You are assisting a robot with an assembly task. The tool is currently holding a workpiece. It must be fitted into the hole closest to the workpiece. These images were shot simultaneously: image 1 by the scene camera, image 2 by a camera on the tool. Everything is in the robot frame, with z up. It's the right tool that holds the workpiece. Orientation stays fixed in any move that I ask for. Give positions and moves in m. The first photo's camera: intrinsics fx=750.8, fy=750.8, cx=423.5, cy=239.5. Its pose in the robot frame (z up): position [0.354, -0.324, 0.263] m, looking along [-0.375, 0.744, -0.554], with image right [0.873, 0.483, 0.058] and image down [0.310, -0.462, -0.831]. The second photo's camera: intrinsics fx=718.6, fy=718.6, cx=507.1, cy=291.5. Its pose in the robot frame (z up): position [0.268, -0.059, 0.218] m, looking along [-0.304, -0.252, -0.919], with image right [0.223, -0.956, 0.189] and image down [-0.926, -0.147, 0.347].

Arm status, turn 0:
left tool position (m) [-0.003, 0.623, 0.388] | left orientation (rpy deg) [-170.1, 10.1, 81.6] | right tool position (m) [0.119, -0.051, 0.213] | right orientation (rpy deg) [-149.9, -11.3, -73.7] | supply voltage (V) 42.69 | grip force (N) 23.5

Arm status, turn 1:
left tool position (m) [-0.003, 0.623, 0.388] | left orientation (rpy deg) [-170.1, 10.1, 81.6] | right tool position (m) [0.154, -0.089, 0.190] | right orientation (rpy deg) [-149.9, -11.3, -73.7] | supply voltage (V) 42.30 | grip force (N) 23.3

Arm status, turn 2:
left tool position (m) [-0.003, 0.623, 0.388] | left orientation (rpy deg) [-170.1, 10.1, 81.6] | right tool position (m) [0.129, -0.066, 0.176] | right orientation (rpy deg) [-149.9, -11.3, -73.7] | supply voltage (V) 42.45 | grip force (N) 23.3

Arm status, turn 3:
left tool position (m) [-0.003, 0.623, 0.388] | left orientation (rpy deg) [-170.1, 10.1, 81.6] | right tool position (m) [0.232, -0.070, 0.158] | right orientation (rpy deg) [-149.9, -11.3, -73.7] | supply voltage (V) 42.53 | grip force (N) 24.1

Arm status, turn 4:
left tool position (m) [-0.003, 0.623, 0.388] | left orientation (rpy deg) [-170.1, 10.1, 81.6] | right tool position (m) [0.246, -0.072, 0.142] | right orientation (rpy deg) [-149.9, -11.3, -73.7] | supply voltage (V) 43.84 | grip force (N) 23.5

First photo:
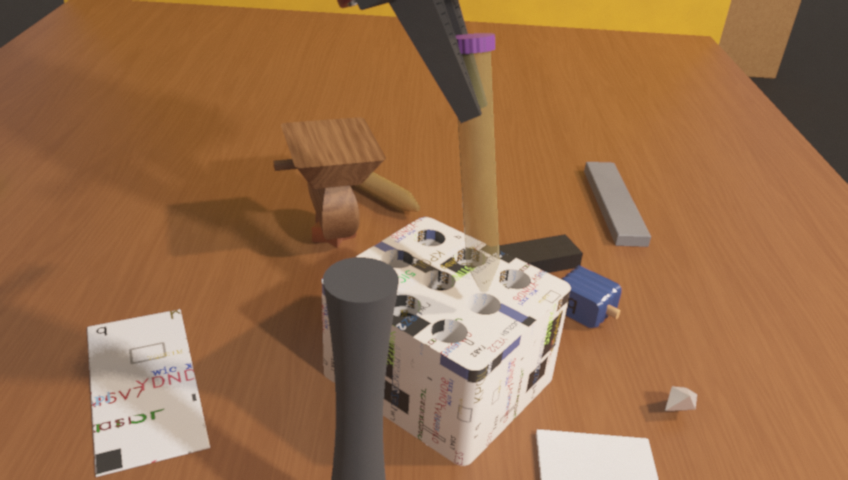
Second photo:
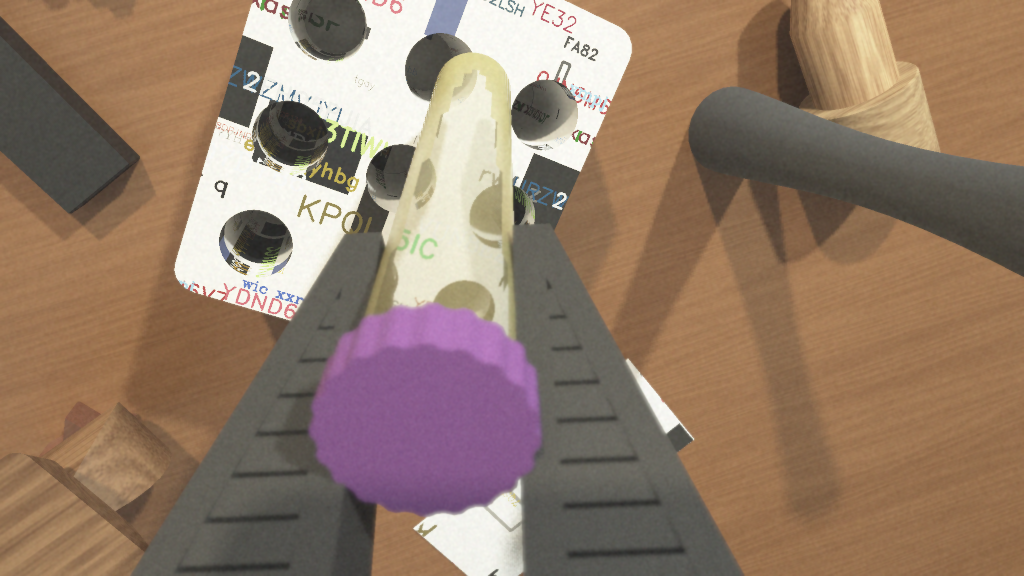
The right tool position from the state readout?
[0.246, -0.072, 0.142]
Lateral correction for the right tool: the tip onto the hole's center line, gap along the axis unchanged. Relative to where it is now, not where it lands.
[-0.002, 0.005, 0.000]
